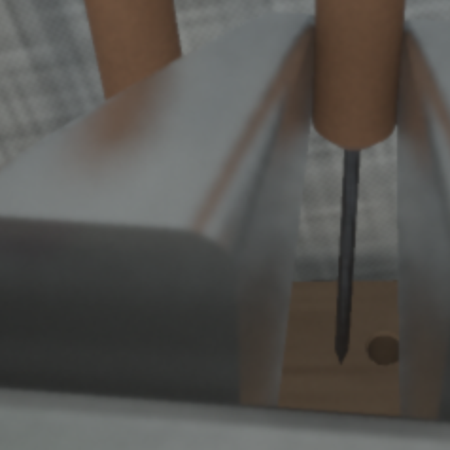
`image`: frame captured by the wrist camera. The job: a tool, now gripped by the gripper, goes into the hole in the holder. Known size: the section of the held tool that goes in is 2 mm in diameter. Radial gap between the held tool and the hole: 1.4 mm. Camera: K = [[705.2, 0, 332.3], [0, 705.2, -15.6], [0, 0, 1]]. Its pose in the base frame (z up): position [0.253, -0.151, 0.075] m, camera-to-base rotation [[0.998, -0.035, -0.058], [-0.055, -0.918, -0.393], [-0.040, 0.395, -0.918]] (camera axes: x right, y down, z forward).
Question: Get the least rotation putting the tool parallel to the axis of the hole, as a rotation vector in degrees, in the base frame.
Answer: [0, 0, 5]
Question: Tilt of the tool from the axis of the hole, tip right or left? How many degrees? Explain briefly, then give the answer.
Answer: Tip at [340, 363]
50 mm back along its center line: [358, 41]
If it were straight, that would be at [317, 40]
The difference has a component of 40.7 px right
At about 9.14 px/mm, that's 40.7 / 9.14 = 4.5 mm
Its rear end leans asin(4.5 / 50) = 5° that way, so its tip points left
So: Left, 5°
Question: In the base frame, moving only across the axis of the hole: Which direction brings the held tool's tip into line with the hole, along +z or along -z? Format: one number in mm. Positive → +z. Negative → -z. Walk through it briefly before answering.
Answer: Move right ≈ 6.2 mm, along [1.00, 0.00, -0.05]
Move to the far side ≈ 3.1 mm, along [-0.05, 0.00, -1.00]
z: 6.2 × -0.05 + 3.1 × -1.0 = -3.4 mm
So: -3.4
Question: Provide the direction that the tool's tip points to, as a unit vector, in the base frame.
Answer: [-0.09, -1.00, 0.00]
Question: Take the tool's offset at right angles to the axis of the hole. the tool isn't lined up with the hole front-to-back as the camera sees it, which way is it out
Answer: forward, toward the camera
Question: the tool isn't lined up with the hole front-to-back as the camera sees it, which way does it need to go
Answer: back, away from the camera
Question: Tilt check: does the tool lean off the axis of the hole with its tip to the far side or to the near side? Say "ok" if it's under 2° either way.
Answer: ok
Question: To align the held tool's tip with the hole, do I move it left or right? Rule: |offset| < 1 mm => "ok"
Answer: Right
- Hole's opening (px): [384, 347]
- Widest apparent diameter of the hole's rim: 34 px
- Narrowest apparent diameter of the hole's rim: 29 px
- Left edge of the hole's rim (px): [367, 348]
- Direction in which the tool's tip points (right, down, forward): [-0.03, 0.92, 0.40]
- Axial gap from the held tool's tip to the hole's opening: 1.1 mm
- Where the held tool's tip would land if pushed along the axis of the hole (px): [341, 369]
